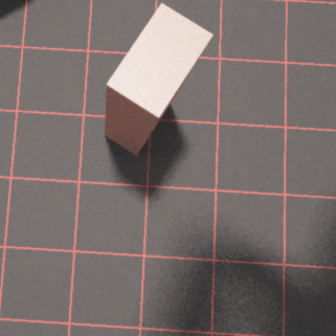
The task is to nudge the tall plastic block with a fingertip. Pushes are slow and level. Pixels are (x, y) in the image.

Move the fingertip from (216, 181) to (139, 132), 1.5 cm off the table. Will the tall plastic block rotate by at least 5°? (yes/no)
yes
